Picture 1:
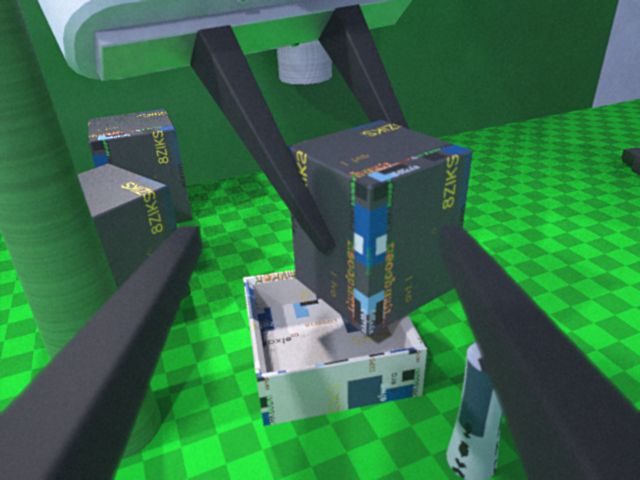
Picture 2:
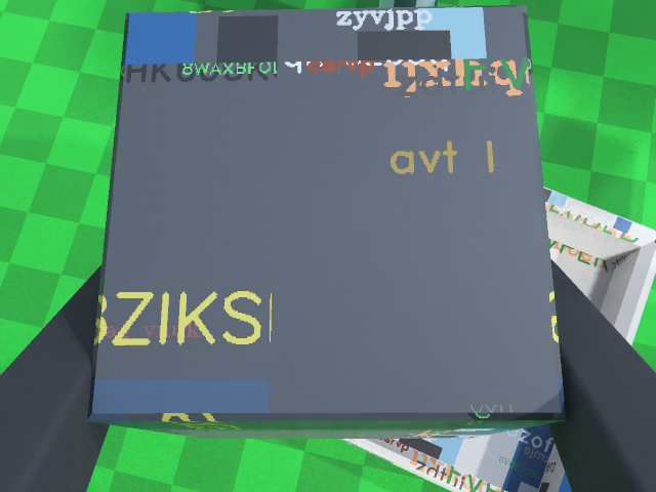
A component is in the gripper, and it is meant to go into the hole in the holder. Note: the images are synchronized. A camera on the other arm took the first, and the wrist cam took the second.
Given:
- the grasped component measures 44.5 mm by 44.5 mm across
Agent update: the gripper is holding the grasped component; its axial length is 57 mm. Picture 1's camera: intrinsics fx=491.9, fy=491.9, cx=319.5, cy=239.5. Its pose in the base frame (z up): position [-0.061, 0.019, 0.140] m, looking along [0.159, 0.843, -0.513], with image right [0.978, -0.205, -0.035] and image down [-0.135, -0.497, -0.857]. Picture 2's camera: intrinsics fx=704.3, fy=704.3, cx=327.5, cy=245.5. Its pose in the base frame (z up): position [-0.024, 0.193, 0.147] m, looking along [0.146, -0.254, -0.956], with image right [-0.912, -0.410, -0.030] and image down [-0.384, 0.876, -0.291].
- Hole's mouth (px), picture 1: (325, 308)
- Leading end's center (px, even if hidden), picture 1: (373, 284)
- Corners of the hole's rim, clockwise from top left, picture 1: (252, 280), (370, 263), (413, 342), (266, 368)
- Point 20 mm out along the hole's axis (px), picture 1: (323, 264)
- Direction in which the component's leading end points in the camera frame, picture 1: [0.03, 0.86, 0.51]
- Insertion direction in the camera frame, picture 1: [0.03, 0.86, 0.51]
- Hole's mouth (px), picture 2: (465, 313)
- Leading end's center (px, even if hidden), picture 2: (335, 309)
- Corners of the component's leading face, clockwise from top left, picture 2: (220, 197), (450, 194), (463, 434), (209, 434)
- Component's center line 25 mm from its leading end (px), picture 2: (331, 273)
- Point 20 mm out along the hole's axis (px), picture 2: (486, 286)
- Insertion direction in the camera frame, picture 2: [0.03, 0.29, 0.96]
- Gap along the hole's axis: 1.0 mm
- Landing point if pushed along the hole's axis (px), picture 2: (335, 310)
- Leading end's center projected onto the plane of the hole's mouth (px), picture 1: (373, 286)

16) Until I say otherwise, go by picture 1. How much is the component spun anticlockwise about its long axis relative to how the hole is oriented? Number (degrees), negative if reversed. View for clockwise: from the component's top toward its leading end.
24

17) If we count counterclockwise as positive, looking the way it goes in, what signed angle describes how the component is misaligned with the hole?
24°

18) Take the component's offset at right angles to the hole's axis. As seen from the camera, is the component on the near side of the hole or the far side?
far

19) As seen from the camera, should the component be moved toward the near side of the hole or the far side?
near

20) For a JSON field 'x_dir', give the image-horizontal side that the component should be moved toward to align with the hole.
left

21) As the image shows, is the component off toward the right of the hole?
Yes
